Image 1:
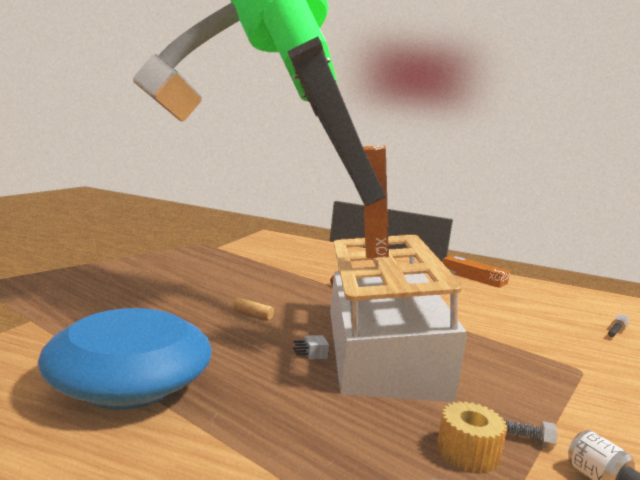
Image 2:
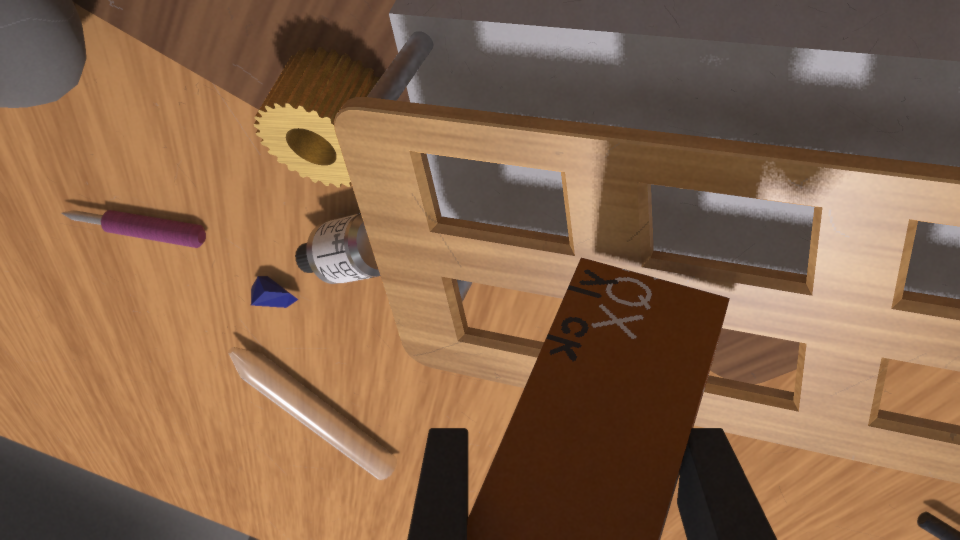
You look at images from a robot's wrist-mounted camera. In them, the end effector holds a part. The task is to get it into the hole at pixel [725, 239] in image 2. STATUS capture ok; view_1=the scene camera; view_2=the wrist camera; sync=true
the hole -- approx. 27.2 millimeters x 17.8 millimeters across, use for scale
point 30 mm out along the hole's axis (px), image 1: (361,222)
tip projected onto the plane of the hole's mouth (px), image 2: (662,269)
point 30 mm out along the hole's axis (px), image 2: (682,374)
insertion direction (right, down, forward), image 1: [0.06, 0.97, 0.24]
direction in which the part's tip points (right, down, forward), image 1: [0.06, 0.97, 0.24]
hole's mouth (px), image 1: (362,261)

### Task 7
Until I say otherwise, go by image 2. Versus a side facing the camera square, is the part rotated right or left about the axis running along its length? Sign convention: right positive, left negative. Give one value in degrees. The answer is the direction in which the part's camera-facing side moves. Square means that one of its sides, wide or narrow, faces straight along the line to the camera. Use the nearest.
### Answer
-6
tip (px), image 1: (377,253)
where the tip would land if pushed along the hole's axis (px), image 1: (378,264)
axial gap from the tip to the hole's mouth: 0.009 m

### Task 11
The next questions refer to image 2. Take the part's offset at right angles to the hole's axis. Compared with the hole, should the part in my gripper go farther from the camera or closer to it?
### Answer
It should go closer to the camera.

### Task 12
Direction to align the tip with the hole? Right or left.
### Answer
right
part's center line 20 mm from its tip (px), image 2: (617,394)
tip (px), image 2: (649,305)
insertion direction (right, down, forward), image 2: [0.36, -0.70, 0.61]
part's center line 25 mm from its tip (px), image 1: (376,219)

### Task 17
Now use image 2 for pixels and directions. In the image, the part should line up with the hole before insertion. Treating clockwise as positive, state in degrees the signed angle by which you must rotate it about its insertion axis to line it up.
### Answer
-9°

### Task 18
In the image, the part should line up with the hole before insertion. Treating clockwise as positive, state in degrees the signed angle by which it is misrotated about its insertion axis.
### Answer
+9°

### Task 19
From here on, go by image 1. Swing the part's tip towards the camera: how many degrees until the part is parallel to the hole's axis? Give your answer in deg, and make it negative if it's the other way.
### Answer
0
